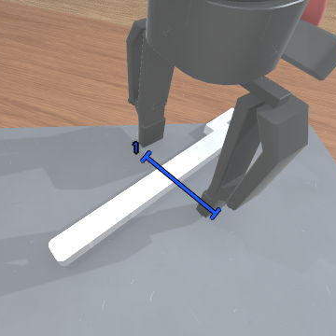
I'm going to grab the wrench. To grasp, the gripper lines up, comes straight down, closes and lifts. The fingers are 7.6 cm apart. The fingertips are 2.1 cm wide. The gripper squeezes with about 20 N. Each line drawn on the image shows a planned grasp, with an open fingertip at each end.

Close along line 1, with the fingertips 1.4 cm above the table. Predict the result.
The fingers miss it, and close on air.
